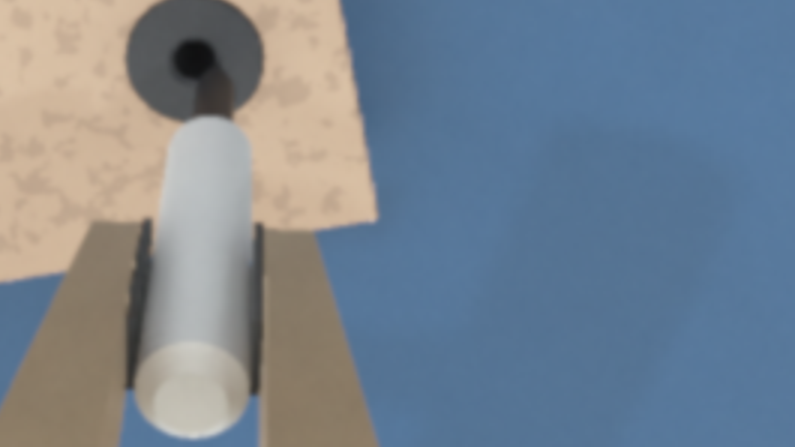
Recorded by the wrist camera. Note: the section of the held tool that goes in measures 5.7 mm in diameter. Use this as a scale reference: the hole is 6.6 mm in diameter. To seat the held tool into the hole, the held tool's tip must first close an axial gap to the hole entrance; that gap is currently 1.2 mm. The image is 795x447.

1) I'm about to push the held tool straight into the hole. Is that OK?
Not yet. Shift the held tool 3.4 mm left. Then slide it straight in.
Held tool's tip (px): (217,66)
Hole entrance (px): (194,62)
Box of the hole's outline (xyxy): [172, 41, 216, 82]
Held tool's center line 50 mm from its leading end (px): (203,245)
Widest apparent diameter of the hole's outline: 44 px
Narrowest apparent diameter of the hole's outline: 40 px
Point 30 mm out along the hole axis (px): (183,156)
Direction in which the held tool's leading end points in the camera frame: [0.00, -0.36, 0.93]
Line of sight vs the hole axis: 24°
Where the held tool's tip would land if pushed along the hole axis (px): (217,62)
